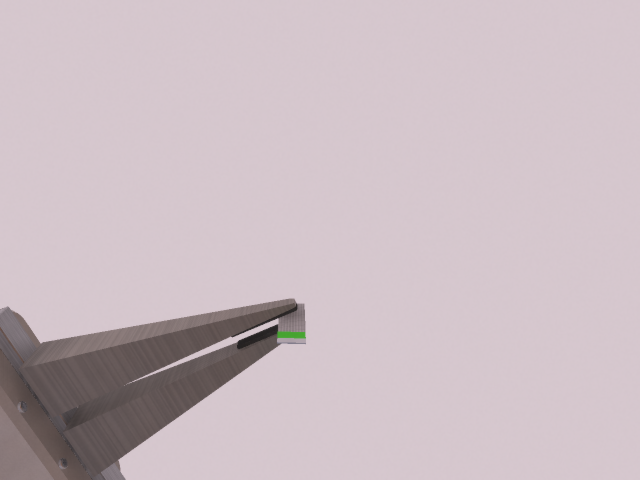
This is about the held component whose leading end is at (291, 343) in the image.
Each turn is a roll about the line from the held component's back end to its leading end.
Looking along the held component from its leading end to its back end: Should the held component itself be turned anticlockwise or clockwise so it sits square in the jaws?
Anticlockwise

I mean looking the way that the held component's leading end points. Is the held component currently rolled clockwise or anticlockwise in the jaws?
Anticlockwise

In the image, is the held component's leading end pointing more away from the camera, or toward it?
Toward
